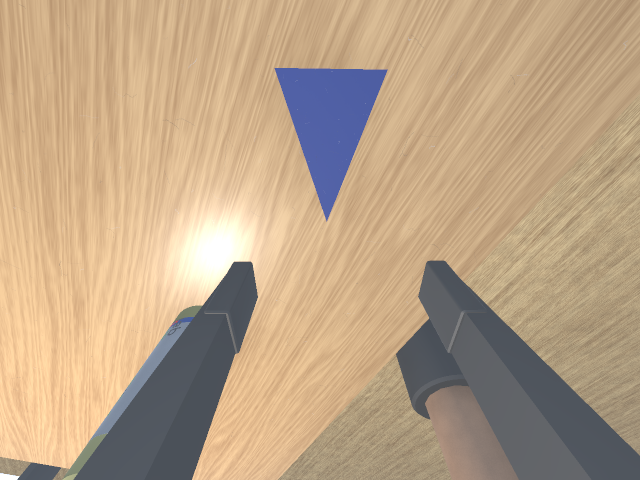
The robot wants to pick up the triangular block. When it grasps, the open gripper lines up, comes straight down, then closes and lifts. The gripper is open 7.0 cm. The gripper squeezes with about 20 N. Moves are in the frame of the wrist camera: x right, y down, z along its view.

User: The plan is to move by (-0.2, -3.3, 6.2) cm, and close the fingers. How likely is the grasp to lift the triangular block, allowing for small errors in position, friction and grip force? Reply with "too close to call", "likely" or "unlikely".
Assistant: too close to call

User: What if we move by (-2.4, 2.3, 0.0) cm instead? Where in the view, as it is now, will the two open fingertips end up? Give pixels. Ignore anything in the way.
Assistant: (199, 335) and (365, 335)

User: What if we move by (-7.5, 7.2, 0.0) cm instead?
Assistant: (77, 451) and (242, 451)

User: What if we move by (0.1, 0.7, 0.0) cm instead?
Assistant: (258, 296) and (424, 295)

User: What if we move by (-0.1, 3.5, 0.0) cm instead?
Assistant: (254, 363) and (419, 363)
